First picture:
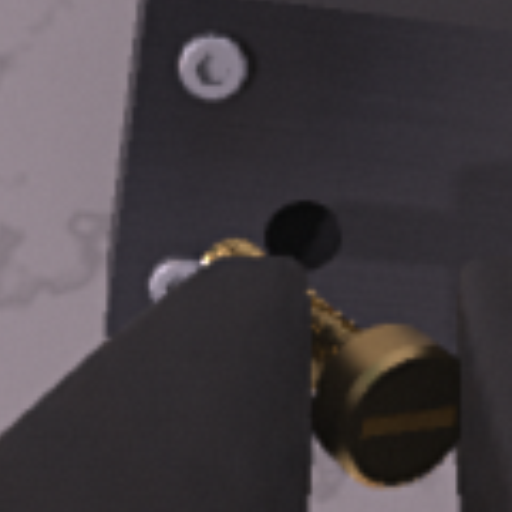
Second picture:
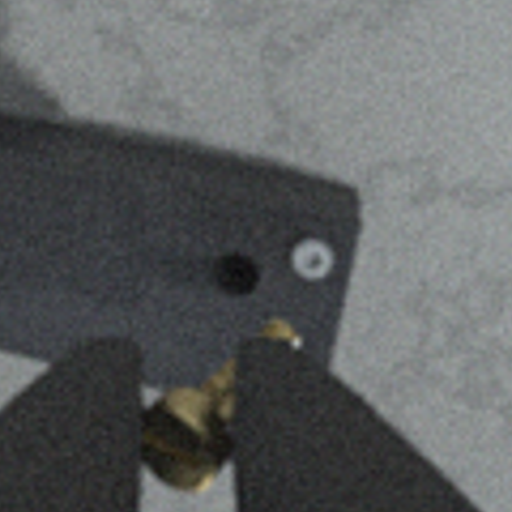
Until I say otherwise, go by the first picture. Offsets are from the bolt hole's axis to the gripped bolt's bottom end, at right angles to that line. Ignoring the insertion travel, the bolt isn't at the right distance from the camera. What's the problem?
It's too close to the camera.
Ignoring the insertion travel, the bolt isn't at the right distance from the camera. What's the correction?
Move it farther from the camera.
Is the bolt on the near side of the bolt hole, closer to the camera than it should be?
Yes
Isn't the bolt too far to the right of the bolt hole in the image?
No
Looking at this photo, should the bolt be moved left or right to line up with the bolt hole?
It should be moved right.
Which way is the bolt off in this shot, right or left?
It's off to the left.
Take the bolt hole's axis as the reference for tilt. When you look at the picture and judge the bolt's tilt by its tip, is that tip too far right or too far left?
The tip is too far left.
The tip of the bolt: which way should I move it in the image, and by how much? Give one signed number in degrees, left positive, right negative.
-22°
